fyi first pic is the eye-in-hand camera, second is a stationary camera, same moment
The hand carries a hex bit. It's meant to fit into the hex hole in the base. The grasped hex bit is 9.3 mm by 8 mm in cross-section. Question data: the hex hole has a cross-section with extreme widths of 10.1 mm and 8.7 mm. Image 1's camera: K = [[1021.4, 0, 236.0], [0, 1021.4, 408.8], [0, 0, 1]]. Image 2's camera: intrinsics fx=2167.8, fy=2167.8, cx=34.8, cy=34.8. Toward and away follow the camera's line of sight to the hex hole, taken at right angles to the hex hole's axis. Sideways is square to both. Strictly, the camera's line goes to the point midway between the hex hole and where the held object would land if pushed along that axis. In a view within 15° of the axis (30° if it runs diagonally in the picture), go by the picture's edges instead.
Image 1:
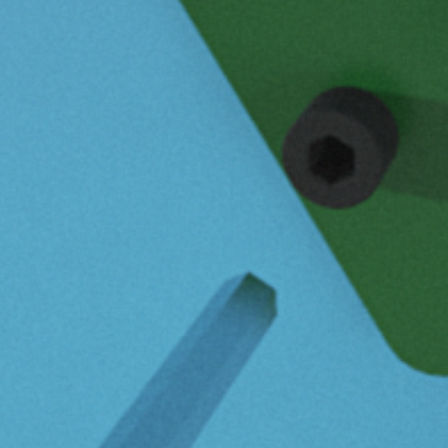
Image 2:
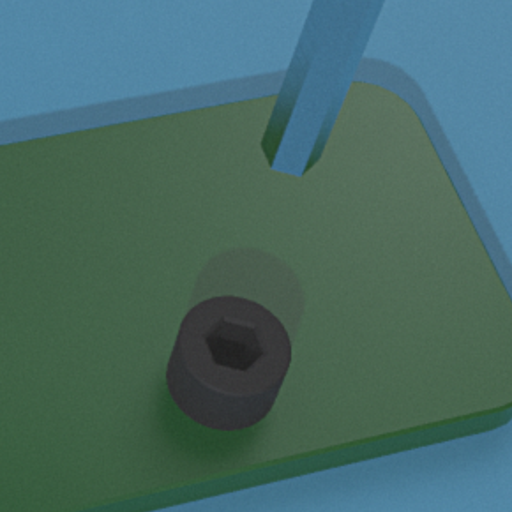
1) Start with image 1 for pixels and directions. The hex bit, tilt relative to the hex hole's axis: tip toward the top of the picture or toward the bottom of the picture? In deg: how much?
Up, 1 degree
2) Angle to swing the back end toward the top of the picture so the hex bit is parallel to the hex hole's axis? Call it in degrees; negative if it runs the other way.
1
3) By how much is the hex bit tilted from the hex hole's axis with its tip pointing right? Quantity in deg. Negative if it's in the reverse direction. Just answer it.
1
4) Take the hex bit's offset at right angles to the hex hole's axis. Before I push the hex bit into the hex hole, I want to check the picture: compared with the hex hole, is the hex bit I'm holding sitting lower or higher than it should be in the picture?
higher
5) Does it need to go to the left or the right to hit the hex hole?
left
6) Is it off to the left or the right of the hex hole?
right
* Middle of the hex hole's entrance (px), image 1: (330, 162)
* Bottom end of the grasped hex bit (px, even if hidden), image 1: (252, 296)
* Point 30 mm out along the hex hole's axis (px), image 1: (276, 240)
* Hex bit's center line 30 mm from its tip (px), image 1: (164, 421)
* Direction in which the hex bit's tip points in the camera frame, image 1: [0.38, -0.60, 0.70]
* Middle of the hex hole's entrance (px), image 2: (235, 344)
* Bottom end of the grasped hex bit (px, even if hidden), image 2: (289, 153)
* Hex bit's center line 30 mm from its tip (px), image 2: (335, 34)
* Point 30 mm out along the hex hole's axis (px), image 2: (271, 246)
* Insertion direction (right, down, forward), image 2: [-0.12, 0.62, 0.77]
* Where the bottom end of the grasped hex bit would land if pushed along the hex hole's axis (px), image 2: (227, 325)
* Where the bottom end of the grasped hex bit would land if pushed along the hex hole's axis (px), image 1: (347, 154)
